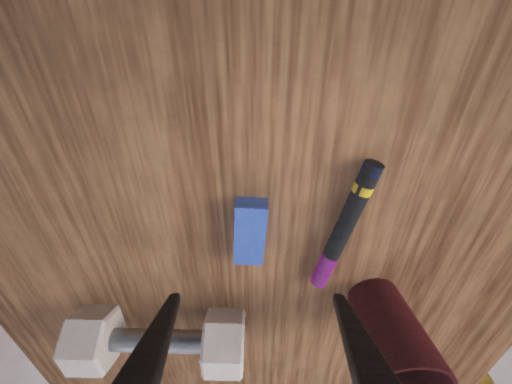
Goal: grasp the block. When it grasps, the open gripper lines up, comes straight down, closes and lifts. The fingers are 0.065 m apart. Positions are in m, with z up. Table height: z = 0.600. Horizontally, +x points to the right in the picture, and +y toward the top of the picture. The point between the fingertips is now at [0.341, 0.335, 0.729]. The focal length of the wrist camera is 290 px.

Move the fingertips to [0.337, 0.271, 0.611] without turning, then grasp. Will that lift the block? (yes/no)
yes
